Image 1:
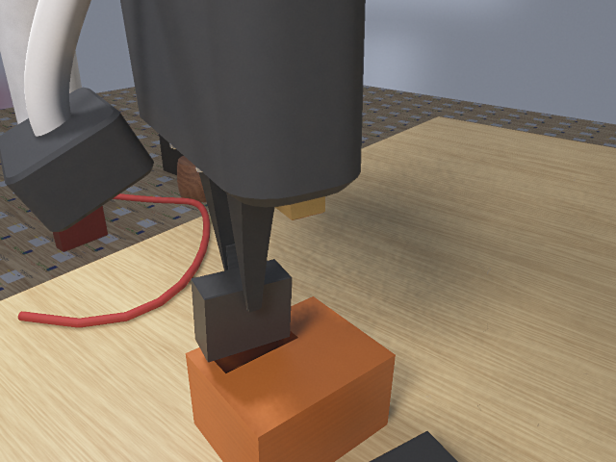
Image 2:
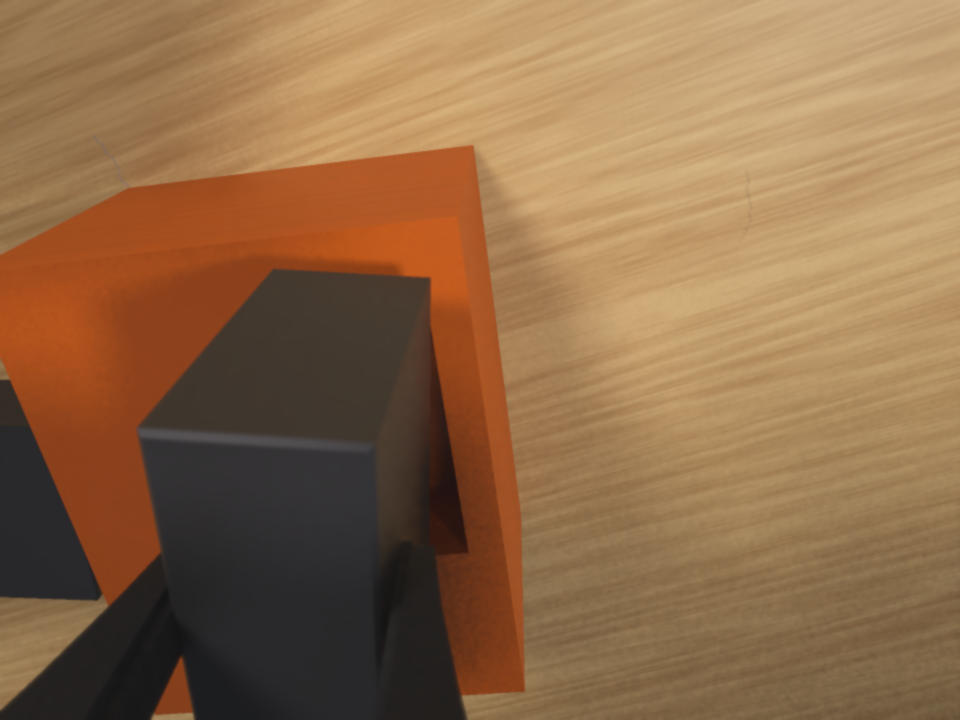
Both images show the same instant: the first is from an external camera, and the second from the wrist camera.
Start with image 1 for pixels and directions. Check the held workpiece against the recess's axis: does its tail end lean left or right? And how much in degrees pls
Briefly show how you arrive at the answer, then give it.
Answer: Leading end at (242, 338)
20 mm back along its center line: (242, 304)
If it were straight, that would be at (240, 304)
The difference has a component of 1.5 px right
At about 2.18 px/mm, that's 1.5 / 2.18 = 0.7 mm
Its tail end leans asin(0.7 / 20) = 2° that way, so its leading end points left
Final answer: right, 2 degrees

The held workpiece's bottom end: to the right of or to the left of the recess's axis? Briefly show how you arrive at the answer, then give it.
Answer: Leading end at (242, 338), recess at (253, 344)
Gap along the axis ≈ 7.2 mm
Pushed straight in, it lands at (243, 350)
Its miss has a component of 9.9 px left
Scale that way ≈ 2.05 px/mm
Offset = 9.9 / 2.05 = 4.8 mm
Final answer: left

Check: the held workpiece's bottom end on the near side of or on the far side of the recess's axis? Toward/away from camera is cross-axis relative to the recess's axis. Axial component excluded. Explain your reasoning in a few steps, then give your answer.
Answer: Image 1: leading end at (242, 338), recess at (253, 344)
Image 2: leading end at (359, 426), recess at (380, 436)
Let g be the gap along the axis, d the offset away from image 1's camera, and s the offset to the right in image 1
s ≈ -4.8 mm
In image 1 it looks 3.3 mm out along the axis: 0.77 g + 0.64 d + 0.01 s = 3.3
In image 2 it looks -3.0 mm across the axis (right is positive): 0.99 d - 0.11 s = -3.0
Solving: g = 7.3 mm, d = -3.6 mm
Final answer: near side

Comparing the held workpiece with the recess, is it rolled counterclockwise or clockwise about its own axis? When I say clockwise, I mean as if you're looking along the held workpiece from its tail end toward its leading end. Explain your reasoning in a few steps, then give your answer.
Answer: Across its leading end, its midline runs from (202, 351) to (280, 327)
Matched to the recess, that would run from (205, 355) to (277, 323)
So it's rolled about 9° clockwise
Final answer: clockwise

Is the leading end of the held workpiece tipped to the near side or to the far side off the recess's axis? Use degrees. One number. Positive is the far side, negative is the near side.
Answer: 1

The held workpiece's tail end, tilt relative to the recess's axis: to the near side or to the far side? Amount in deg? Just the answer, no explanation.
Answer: near side, 1 degree
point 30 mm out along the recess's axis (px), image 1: (250, 294)
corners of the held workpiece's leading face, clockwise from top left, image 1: (196, 340), (273, 317), (288, 337), (208, 362)
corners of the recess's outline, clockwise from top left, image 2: (278, 301), (423, 285), (468, 553), (345, 562)
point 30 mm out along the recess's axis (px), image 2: (337, 589)
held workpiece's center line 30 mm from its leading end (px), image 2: (293, 600)
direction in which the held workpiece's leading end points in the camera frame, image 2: [0.06, -0.45, 0.89]
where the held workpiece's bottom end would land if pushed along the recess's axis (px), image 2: (368, 399)
